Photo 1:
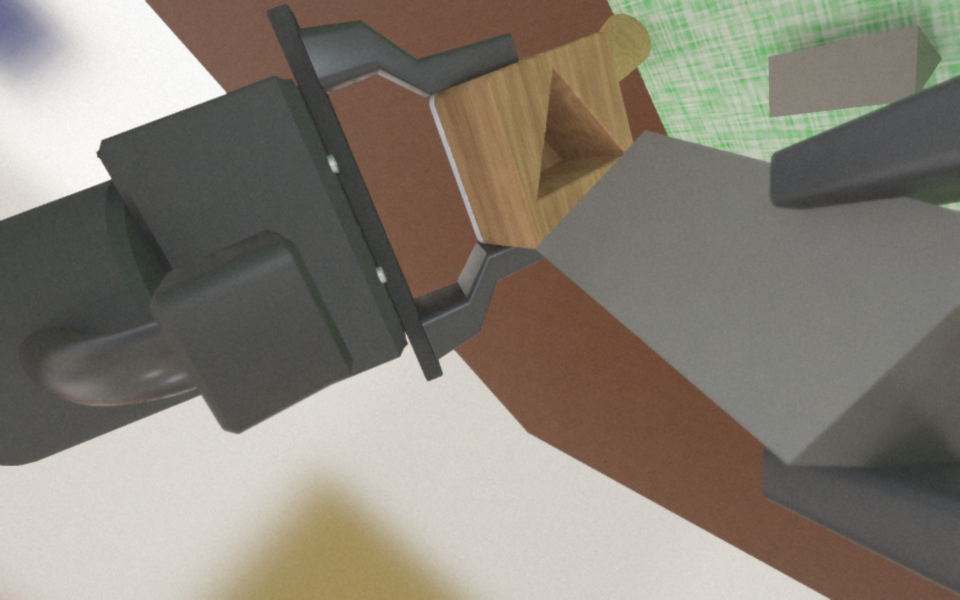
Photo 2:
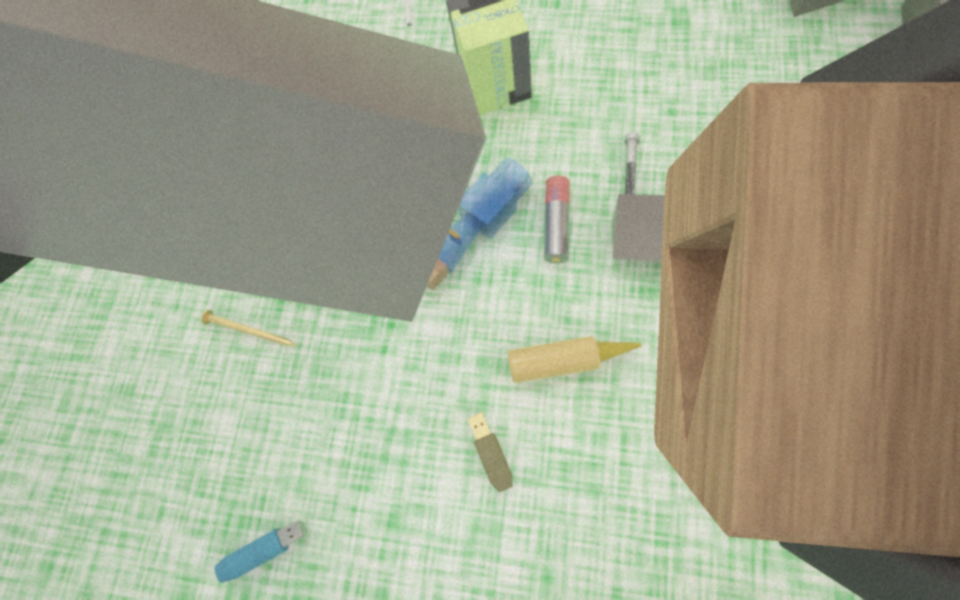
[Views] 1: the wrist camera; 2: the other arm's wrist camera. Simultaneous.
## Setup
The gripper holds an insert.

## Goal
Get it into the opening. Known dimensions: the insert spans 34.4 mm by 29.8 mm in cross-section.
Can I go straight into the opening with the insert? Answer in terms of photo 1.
No. Swing the insert's rear end 13 deg up in the image and 15 deg away from the camera, pivoting on its tip. Turn it 31 deg counterclockwise, as seen from its rear end. Move the insert 19.5 mm up in the image and 15.8 mm away from the camera. Then push it straight in.
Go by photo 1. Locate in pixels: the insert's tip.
[614, 218]
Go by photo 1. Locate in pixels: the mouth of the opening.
[574, 141]
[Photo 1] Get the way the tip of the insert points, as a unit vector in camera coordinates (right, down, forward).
[-0.28, -0.40, 0.87]
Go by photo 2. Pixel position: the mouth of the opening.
[689, 308]
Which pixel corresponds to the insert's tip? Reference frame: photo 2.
[448, 177]
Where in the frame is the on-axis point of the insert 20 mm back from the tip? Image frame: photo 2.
[260, 135]
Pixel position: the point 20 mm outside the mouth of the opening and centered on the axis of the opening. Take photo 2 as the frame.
[546, 302]
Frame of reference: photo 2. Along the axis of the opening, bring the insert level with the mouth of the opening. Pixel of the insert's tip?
[746, 182]
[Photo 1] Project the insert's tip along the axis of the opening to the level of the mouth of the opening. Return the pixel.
[531, 216]
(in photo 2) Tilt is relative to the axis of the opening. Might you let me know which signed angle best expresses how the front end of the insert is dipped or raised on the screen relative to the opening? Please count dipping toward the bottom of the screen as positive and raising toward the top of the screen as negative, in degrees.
+9°
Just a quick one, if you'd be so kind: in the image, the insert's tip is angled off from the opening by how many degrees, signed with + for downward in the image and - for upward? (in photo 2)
+9°
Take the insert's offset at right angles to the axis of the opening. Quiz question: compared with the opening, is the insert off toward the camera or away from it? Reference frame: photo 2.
Toward it
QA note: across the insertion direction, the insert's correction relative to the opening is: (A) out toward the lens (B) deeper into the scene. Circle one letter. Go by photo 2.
B
